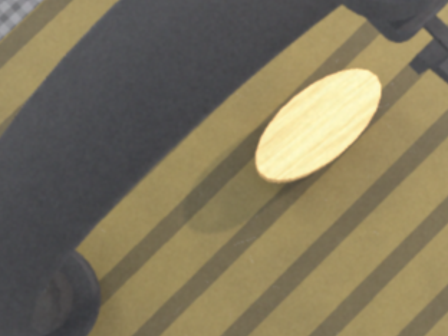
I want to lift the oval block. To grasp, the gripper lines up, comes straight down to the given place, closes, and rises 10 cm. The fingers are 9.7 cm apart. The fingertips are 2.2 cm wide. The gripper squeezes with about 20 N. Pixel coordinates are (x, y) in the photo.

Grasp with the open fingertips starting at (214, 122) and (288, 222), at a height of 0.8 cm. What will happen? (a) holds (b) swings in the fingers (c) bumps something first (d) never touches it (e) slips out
e
